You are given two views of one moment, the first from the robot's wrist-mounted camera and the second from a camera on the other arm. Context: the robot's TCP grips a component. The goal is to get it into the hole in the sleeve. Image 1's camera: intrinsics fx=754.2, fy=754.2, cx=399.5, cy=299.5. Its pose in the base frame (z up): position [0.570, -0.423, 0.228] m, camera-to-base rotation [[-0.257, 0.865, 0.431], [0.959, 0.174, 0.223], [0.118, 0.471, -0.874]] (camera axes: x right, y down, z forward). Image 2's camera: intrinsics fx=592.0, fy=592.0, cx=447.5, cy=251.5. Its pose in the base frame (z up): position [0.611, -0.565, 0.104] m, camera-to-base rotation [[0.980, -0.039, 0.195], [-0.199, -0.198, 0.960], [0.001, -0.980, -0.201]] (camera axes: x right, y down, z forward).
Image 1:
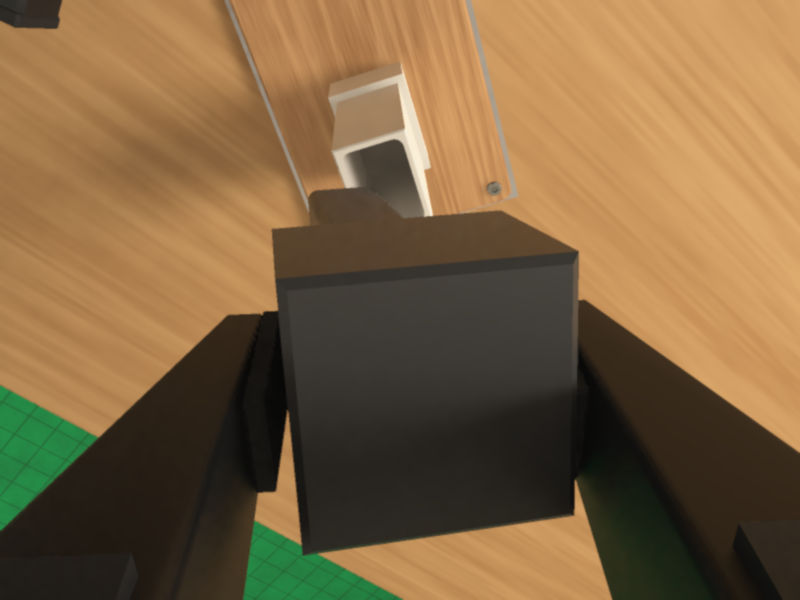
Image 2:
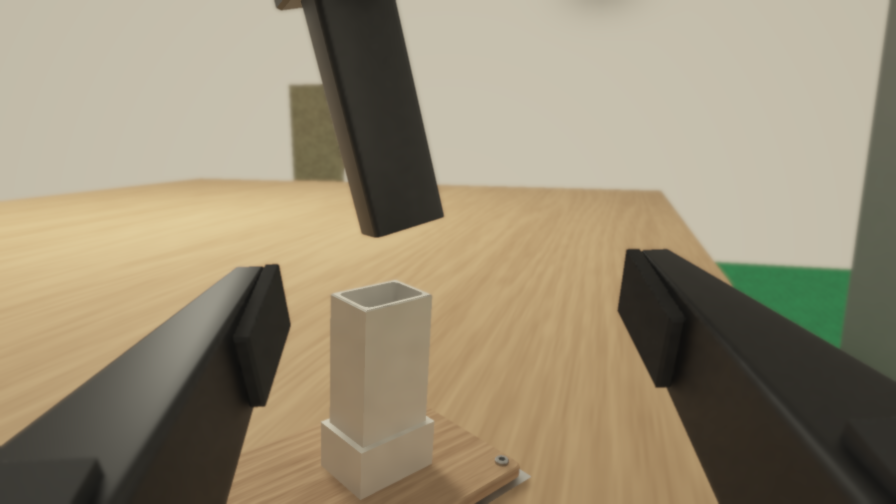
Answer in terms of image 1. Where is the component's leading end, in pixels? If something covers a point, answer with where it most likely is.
(345, 238)

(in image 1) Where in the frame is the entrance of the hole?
(384, 188)

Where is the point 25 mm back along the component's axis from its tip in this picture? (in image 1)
(359, 264)

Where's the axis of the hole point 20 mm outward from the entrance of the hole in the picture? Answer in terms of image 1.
(386, 221)

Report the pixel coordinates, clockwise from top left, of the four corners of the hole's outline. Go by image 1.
(339, 155), (401, 136), (427, 219), (368, 236)

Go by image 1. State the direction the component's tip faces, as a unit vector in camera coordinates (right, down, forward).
[-0.17, -0.27, 0.95]

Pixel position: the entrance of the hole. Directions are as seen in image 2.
(382, 293)

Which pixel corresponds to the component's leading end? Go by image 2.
(402, 225)

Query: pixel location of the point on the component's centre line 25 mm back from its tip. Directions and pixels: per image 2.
(381, 137)

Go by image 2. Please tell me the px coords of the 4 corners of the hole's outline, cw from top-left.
(337, 293), (394, 281), (425, 294), (367, 308)

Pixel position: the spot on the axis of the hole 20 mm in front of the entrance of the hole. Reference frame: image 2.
(383, 230)

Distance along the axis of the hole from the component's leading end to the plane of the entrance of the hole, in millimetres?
23.4 mm

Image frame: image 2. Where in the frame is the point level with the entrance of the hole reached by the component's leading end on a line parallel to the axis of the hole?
(399, 302)

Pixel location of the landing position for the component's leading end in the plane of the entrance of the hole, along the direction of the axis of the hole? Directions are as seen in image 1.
(347, 197)

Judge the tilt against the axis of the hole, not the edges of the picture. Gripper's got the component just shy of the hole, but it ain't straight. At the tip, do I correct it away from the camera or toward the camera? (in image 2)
Away

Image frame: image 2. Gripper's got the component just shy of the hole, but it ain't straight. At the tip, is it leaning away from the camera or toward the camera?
Toward

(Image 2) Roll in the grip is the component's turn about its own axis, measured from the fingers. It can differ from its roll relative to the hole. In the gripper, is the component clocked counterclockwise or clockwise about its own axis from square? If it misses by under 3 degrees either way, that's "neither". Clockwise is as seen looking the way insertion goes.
neither

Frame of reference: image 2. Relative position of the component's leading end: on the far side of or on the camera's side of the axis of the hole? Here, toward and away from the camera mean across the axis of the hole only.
Camera's side

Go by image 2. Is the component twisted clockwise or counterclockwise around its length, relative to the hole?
Clockwise

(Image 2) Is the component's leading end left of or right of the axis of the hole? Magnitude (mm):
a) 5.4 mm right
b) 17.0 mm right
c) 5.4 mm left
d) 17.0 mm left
a

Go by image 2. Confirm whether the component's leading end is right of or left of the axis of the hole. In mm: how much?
5.4 mm right

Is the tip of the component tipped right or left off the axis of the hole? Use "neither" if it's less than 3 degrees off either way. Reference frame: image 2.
Right

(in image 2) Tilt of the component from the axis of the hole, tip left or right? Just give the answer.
Right

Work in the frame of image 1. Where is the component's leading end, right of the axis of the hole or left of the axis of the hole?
Left

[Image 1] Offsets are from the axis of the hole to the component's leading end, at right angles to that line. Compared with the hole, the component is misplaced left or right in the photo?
Left
